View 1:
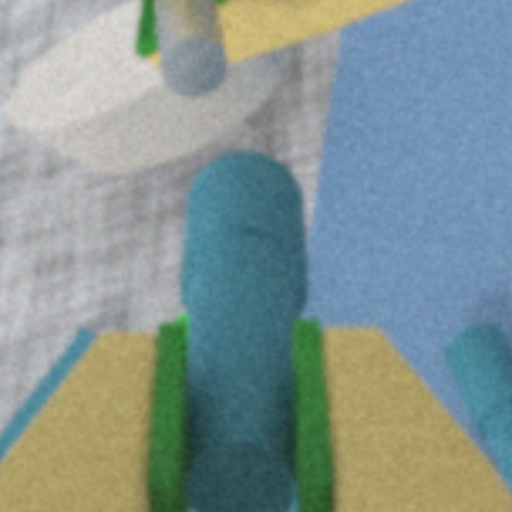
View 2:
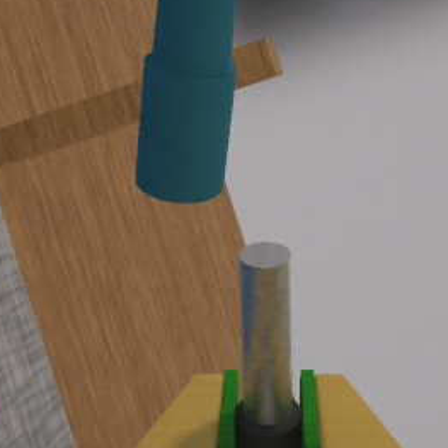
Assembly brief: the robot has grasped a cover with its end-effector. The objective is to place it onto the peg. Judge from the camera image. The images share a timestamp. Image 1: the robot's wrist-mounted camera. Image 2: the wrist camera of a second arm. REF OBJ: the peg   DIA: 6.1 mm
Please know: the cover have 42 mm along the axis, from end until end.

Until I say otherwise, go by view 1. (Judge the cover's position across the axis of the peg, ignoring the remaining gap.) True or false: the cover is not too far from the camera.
False

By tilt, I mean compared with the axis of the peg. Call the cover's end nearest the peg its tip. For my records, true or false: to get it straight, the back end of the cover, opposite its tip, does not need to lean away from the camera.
False

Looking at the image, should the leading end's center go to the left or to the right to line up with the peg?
left

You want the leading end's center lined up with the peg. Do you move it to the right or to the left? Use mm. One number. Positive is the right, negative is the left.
-2.8

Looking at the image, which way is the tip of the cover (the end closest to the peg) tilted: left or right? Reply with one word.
right

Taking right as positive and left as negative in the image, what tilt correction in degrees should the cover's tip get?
-5°
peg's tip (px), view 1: (194, 67)
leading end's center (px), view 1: (245, 204)
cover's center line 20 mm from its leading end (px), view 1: (243, 317)
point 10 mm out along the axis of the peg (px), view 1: (201, 120)
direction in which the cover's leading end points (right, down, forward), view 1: [0.00, -0.23, 0.97]
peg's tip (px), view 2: (265, 254)
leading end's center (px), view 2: (179, 184)
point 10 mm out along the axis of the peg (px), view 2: (263, 177)
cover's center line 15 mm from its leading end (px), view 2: (191, 63)
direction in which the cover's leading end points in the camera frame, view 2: [-0.13, 0.92, 0.36]
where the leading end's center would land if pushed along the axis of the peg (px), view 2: (182, 243)
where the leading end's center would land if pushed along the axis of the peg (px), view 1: (238, 159)

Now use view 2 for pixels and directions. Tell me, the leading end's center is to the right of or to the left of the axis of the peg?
left
